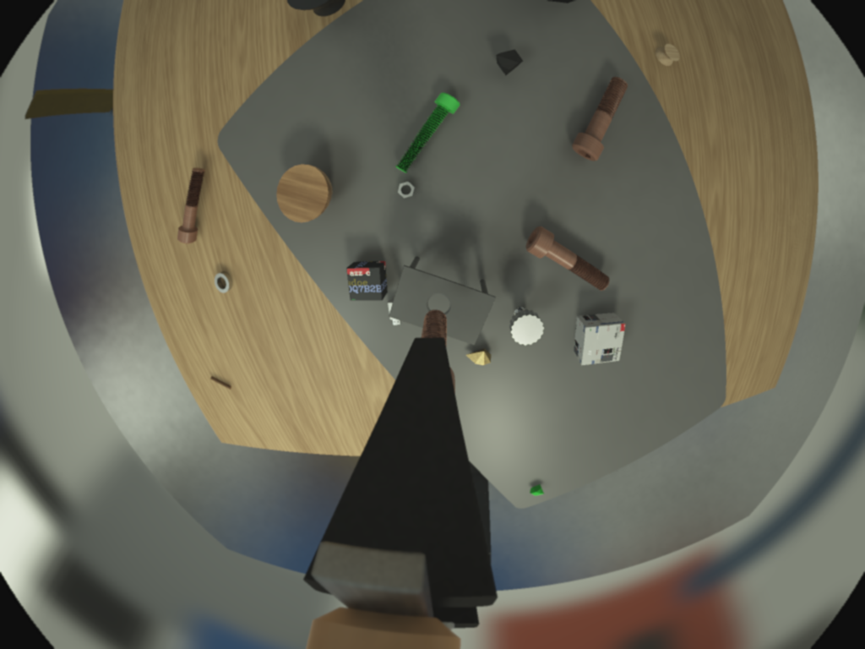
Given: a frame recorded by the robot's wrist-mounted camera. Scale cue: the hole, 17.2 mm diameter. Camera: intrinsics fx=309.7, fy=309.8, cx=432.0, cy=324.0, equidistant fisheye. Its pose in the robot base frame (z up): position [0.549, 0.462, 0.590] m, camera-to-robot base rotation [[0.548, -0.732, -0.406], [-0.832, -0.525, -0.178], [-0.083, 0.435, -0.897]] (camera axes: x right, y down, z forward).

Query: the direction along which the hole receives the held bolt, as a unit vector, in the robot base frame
[0.00, 0.00, -1.00]
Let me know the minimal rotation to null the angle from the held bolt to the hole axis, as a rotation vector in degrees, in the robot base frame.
[-2, -1, 0]
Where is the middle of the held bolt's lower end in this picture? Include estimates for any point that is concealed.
(435, 319)
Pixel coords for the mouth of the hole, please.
(438, 304)
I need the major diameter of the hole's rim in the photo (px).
22
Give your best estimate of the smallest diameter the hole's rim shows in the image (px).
20
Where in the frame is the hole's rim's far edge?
(437, 314)
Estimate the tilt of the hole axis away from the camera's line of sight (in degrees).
23
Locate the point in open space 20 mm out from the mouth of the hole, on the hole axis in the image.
(437, 315)
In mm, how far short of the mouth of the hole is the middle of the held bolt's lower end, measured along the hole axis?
27.0 mm
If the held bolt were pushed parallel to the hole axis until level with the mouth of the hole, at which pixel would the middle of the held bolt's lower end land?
(438, 304)
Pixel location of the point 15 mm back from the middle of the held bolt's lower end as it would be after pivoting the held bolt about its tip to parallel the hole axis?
(433, 329)
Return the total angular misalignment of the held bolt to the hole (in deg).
2
